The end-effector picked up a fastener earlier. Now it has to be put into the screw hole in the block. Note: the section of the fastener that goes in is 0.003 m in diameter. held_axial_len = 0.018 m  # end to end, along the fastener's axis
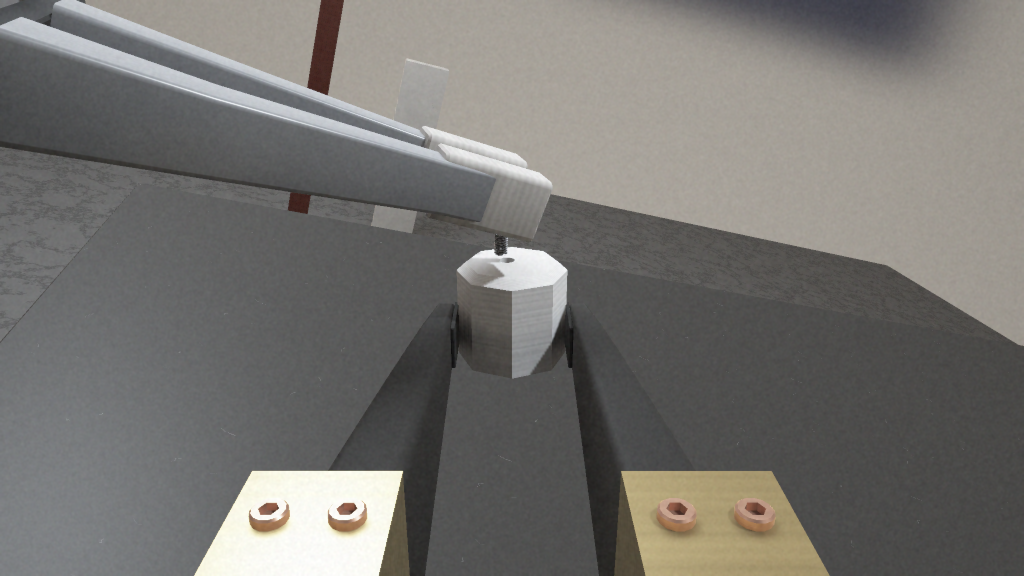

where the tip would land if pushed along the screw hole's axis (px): x=500, y=260
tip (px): x=500, y=253
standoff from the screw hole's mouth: 1.6 mm
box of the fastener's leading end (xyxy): [493, 250, 507, 256]
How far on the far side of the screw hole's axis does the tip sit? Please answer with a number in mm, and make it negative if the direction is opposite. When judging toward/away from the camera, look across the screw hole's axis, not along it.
-0.3
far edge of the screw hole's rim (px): x=506, y=257
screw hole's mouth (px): x=506, y=260
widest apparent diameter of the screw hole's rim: 16 px
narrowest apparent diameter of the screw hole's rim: 5 px
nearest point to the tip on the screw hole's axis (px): x=506, y=253
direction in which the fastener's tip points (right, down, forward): [-0.03, 0.90, 0.44]
